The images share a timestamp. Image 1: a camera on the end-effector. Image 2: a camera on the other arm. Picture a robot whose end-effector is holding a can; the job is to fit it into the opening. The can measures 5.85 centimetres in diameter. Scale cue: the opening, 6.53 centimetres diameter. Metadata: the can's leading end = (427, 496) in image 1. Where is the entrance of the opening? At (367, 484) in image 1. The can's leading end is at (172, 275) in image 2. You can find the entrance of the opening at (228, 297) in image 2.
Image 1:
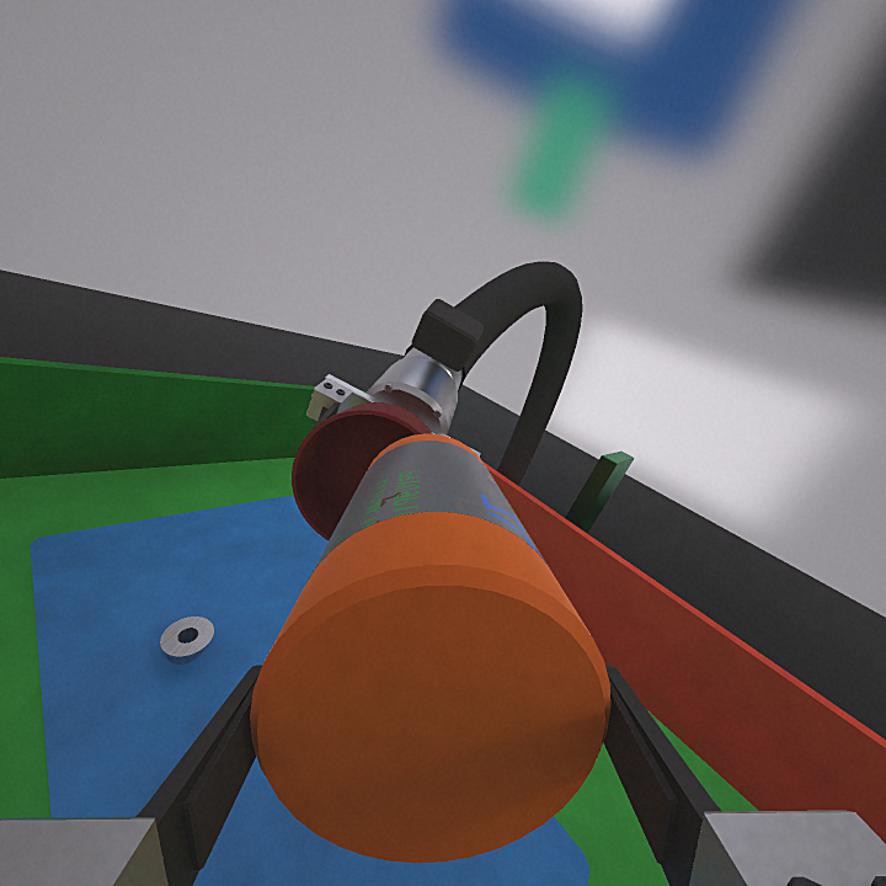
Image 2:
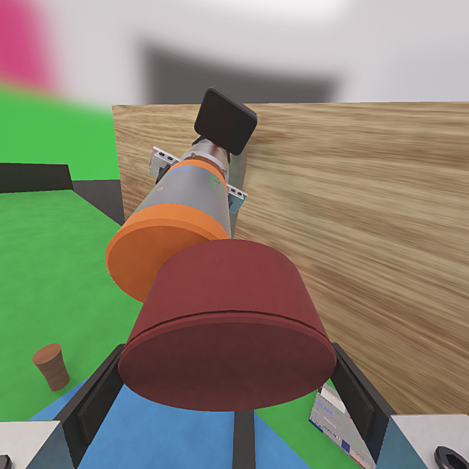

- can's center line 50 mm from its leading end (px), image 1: (429, 556)
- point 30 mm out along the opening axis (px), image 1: (351, 511)
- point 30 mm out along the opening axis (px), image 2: (228, 256)
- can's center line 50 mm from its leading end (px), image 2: (187, 220)
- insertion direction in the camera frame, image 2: [0.03, 0.55, -0.83]
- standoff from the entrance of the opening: 5.8 mm
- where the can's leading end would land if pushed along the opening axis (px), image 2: (168, 284)
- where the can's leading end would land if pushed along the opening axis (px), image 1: (428, 492)
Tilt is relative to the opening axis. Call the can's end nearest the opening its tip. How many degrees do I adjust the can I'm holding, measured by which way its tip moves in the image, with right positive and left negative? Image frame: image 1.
2°
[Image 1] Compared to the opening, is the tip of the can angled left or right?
Left.
